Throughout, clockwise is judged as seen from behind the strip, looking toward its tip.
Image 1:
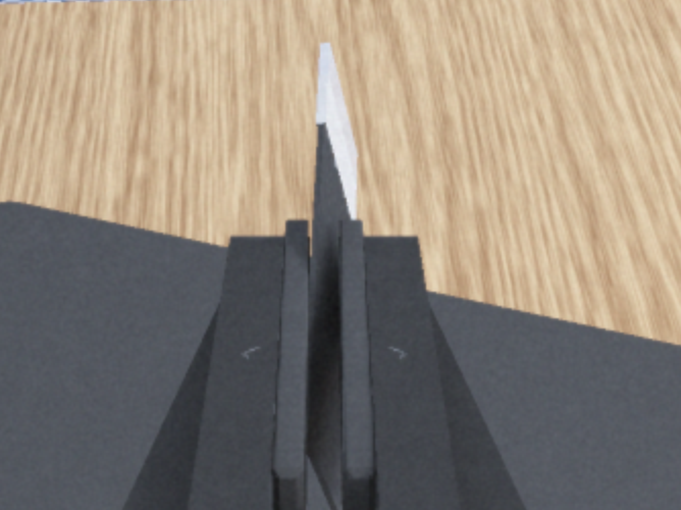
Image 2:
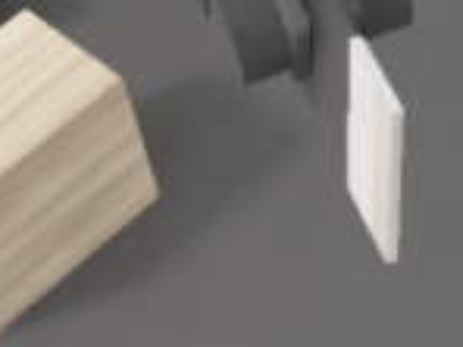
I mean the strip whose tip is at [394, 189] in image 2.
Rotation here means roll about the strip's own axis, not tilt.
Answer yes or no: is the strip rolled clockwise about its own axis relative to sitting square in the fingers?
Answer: no

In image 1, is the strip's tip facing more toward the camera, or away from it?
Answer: away
